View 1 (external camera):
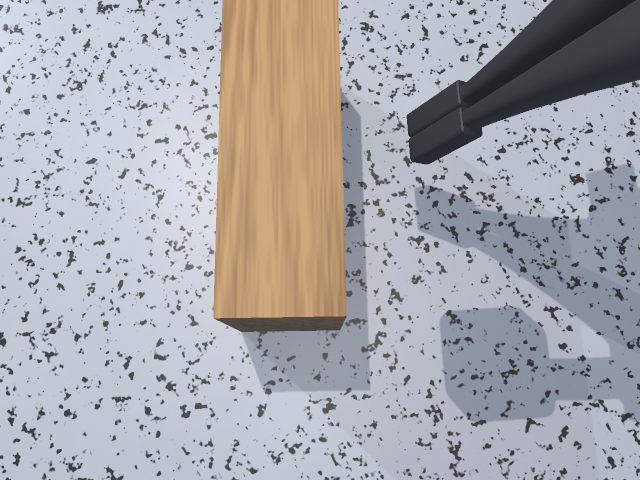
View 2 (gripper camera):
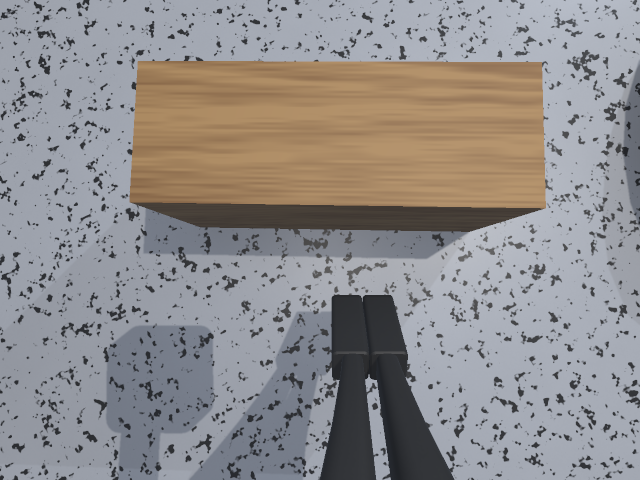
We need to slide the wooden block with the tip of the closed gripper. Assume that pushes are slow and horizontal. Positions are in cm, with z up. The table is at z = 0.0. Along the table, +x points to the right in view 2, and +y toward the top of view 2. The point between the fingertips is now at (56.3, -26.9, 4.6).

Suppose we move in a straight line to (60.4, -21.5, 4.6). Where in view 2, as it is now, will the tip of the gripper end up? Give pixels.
(475, 154)

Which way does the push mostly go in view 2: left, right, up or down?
up

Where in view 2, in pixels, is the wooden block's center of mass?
(334, 162)

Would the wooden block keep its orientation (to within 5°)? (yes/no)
no

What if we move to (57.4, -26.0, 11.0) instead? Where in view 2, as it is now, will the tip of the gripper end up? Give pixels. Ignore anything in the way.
(445, 286)

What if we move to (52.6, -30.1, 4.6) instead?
(256, 398)

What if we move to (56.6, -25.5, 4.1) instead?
(369, 267)
